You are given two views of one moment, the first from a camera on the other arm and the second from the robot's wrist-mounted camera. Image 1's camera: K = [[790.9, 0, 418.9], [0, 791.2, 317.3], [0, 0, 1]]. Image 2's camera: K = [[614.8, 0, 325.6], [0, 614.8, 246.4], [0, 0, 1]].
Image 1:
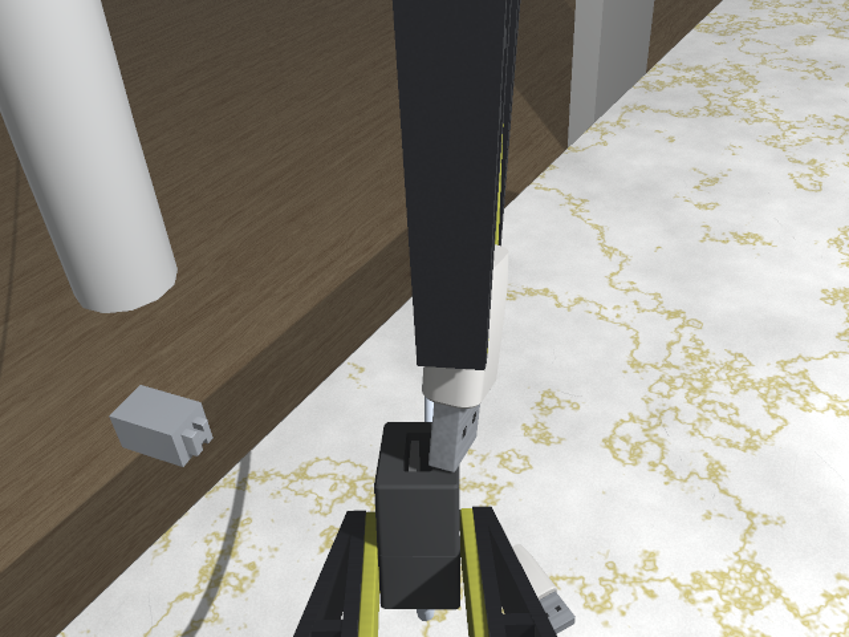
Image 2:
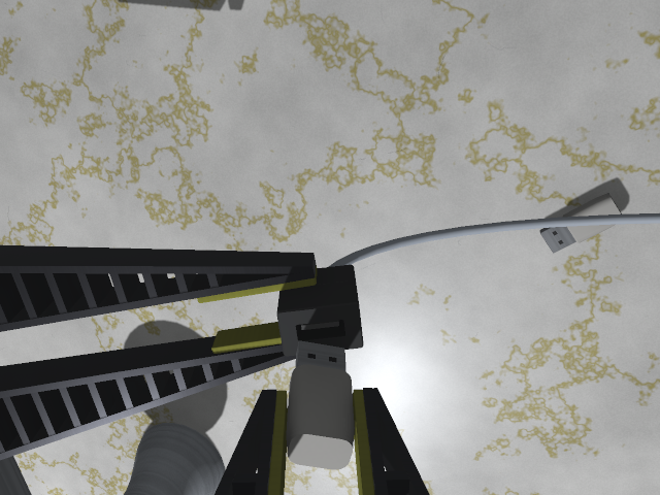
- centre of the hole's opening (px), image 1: (419, 451)
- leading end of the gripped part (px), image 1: (453, 451)
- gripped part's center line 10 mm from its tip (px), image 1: (458, 398)
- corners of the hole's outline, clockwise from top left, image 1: (406, 432), (434, 432), (432, 471), (402, 471)
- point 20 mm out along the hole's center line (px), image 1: (415, 340)
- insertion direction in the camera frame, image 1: [0.03, 0.93, 0.37]
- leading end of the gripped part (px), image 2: (320, 350)
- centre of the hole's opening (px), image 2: (320, 330)
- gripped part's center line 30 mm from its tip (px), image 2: (320, 437)
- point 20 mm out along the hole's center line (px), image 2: (321, 375)
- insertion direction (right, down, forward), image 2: [-0.01, -0.38, 0.93]
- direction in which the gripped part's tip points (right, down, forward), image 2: [-0.01, -0.46, 0.89]
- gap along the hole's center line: 0.4 mm
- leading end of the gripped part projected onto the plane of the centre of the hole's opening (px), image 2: (320, 350)
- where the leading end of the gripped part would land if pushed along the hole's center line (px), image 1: (453, 453)
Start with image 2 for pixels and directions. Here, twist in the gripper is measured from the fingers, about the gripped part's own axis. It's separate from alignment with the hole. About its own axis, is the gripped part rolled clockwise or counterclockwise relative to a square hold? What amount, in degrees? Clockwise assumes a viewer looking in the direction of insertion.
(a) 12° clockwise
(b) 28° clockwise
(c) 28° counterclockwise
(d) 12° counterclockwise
a
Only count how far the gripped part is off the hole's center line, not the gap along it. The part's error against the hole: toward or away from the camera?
Away
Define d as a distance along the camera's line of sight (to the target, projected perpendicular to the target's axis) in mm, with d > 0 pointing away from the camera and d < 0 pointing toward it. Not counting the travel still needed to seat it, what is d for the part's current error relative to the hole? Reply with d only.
5.7
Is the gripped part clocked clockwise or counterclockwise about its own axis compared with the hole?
clockwise
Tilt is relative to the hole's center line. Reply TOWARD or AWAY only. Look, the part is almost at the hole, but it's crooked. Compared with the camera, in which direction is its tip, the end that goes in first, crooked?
TOWARD
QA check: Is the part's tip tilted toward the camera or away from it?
The tip is tilted 6° toward the camera.
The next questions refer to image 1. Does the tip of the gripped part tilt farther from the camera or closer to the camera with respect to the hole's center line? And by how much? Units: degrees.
farther, 1°
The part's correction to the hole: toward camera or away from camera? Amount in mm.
Away from camera, 0.9 mm.
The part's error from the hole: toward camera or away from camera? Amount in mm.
Toward camera, 0.9 mm.
